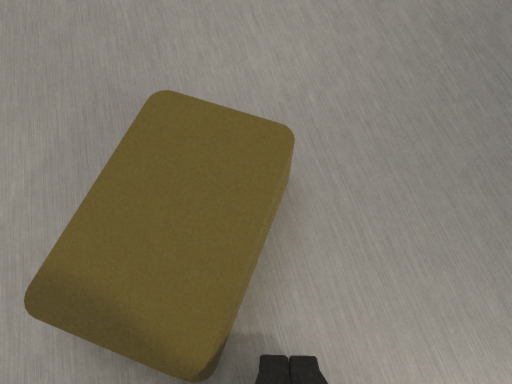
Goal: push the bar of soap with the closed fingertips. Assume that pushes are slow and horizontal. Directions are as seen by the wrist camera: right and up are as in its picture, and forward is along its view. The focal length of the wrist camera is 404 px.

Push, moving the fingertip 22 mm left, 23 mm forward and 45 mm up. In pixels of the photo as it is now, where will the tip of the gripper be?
(222, 226)

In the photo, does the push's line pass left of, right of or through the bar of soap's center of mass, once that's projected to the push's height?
Right of it

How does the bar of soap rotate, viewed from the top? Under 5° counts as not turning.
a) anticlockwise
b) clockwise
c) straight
a

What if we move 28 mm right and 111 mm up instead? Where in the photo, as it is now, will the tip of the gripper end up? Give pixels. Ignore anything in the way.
(375, 22)

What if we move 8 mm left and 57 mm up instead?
(260, 193)

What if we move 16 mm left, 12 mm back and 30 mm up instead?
(235, 290)

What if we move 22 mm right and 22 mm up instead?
(357, 305)
